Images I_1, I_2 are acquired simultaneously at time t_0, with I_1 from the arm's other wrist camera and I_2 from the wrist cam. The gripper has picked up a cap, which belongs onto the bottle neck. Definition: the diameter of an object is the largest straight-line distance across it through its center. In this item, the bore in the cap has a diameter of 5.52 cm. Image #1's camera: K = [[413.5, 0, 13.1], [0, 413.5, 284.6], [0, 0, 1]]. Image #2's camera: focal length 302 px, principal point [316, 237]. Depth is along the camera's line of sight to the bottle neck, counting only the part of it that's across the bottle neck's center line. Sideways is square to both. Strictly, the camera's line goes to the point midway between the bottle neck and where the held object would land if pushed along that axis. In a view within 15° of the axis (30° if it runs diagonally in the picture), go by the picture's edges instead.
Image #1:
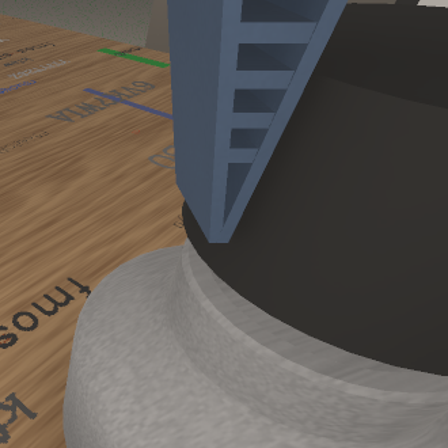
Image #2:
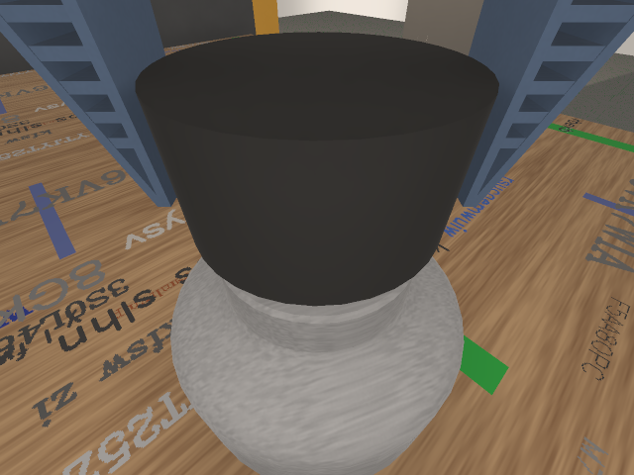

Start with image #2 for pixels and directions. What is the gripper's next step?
It's lined up and straight, so slide it straight on.

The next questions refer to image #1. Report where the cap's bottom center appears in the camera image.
[351, 240]

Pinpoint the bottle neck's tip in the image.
[325, 278]

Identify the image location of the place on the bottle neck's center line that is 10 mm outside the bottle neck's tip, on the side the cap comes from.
[354, 237]

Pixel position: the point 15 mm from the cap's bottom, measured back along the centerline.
[404, 164]

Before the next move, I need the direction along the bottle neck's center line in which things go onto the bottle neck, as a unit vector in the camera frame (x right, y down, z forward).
[0.00, 0.72, 0.69]

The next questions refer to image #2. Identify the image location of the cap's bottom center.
[317, 205]

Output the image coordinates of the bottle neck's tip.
[317, 232]

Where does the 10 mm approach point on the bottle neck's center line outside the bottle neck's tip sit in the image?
[317, 202]

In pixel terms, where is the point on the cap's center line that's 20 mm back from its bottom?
[317, 127]

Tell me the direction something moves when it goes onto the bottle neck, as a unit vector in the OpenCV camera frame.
[0.00, 0.72, 0.69]

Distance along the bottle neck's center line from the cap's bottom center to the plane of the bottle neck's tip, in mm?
9 mm

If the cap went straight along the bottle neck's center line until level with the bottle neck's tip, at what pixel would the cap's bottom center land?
[317, 232]

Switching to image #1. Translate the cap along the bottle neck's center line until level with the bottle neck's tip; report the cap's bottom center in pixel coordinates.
[325, 278]
